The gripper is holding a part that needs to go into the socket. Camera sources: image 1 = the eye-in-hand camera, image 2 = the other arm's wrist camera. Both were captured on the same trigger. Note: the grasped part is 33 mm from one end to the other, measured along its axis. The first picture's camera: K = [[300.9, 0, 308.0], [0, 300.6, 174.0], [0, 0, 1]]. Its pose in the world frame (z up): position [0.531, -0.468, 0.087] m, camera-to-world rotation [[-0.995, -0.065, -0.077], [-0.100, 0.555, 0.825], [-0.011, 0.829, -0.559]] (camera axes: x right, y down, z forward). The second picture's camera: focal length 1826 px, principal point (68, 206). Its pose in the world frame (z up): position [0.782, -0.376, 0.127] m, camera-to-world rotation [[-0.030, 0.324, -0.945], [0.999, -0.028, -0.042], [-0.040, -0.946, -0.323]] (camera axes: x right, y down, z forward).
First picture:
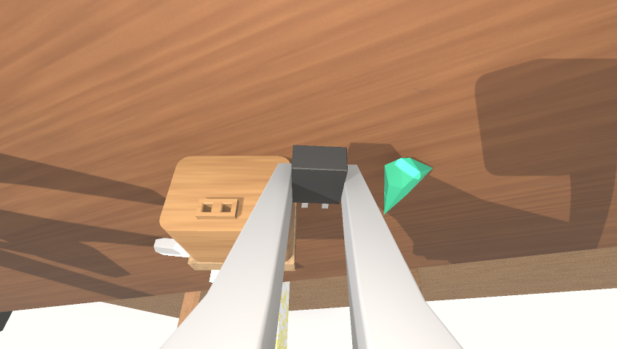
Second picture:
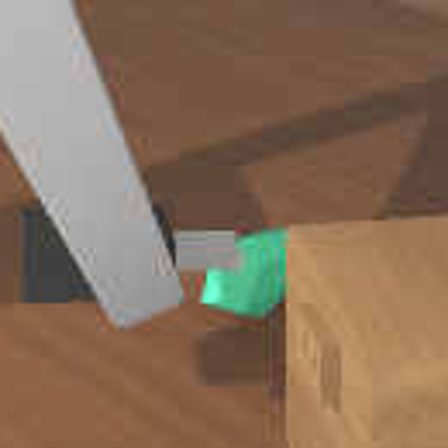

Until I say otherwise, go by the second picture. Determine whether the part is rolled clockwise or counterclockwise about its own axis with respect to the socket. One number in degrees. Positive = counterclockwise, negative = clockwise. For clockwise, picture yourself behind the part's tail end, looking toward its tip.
-1

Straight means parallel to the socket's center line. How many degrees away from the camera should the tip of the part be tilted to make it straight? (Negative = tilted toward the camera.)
2°

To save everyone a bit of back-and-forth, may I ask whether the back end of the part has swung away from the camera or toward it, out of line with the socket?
Away

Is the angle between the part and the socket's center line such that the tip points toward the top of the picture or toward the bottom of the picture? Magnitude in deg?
Down, 3°

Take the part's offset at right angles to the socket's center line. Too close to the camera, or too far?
Too far.

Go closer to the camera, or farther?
Closer.
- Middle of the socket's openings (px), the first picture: (216, 207)
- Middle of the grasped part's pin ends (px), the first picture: (314, 205)
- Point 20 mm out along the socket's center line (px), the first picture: (201, 180)
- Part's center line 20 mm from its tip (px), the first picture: (317, 179)
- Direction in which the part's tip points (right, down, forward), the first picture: [-0.03, 0.53, 0.85]
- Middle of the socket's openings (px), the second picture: (307, 353)
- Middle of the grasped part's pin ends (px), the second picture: (238, 249)
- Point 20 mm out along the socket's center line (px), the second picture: (158, 363)
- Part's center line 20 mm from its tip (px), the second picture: (108, 252)
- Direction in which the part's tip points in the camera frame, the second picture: [1.00, -0.02, 0.04]
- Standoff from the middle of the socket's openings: 2.4 mm
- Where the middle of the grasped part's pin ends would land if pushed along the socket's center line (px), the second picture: (253, 248)
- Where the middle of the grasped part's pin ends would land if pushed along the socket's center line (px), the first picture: (314, 208)
